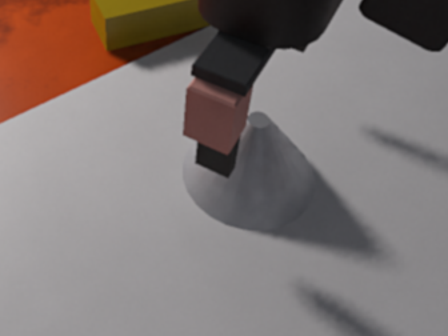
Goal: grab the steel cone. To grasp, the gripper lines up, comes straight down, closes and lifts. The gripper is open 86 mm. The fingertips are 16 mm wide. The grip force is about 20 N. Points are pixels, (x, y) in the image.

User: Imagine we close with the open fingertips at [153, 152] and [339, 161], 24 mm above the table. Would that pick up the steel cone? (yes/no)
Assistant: no
